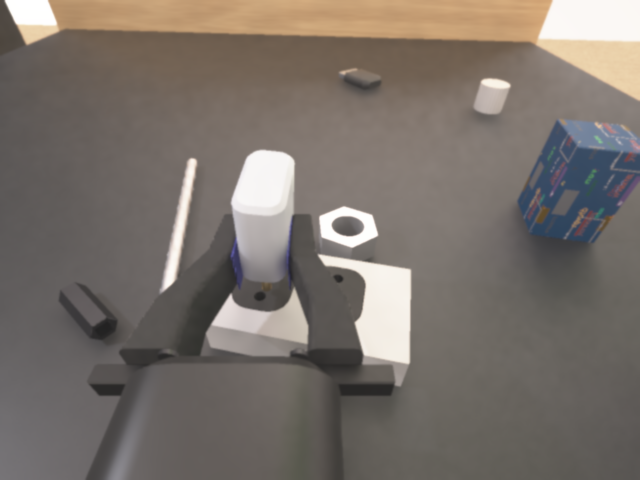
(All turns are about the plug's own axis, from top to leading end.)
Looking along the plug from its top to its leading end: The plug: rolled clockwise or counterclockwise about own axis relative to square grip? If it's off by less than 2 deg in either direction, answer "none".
Clockwise
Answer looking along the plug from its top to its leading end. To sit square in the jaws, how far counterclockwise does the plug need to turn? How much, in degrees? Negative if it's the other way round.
4
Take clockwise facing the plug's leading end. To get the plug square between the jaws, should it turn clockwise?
Yes
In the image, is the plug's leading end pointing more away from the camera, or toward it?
Away
